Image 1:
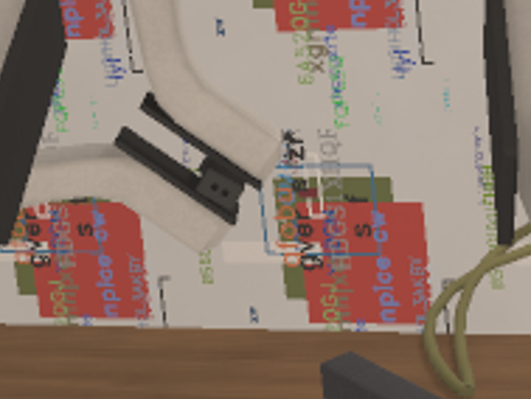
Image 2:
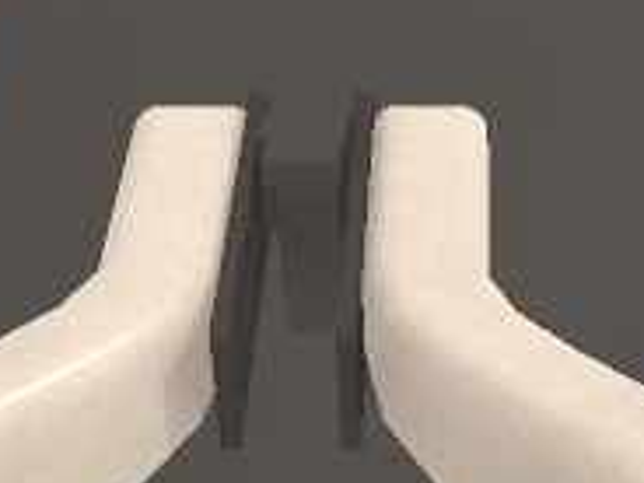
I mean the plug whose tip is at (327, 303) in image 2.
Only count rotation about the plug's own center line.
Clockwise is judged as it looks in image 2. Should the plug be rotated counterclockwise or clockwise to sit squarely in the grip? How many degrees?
counterclockwise, 5°

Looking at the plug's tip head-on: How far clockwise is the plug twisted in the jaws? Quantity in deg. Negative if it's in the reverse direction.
-5

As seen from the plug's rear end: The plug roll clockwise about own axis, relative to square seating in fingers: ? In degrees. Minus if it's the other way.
5
